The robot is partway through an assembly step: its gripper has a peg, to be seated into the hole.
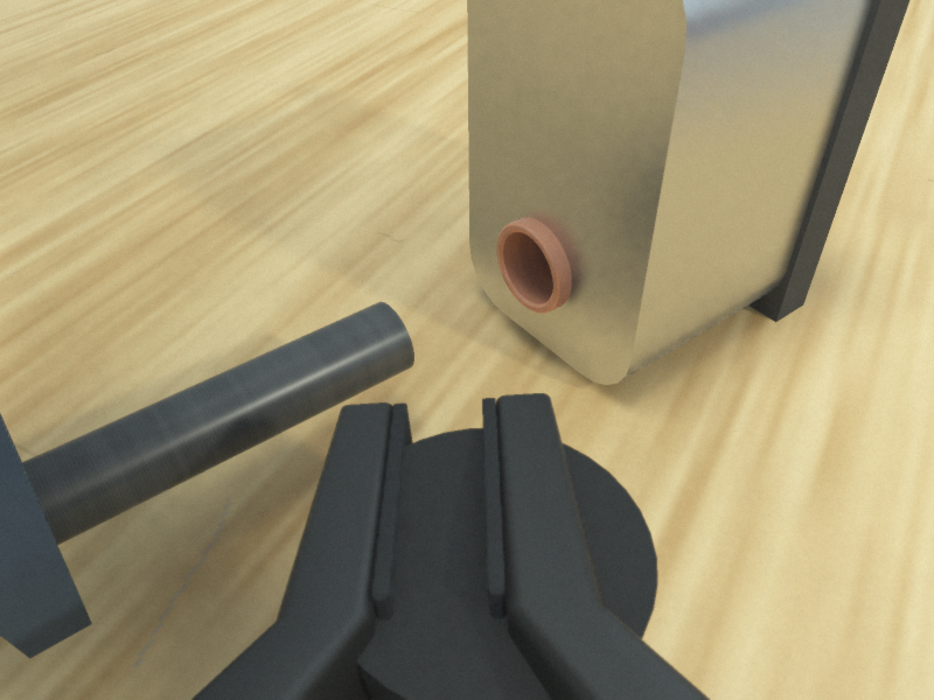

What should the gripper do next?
It's lined up and straight, so push it straight in.
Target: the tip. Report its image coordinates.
[393, 335]
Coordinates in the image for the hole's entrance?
[525, 269]
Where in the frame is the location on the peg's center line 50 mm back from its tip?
[70, 489]
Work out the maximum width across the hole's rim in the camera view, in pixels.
77 px
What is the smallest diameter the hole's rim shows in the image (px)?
42 px
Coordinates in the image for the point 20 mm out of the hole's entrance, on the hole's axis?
[430, 314]
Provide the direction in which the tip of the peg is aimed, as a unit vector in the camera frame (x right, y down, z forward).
[0.80, -0.41, 0.44]
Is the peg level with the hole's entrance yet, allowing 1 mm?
no
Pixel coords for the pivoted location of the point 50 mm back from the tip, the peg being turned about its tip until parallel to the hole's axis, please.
[70, 489]
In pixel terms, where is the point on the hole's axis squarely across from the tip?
[393, 332]
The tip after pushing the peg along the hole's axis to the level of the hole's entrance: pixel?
[525, 272]
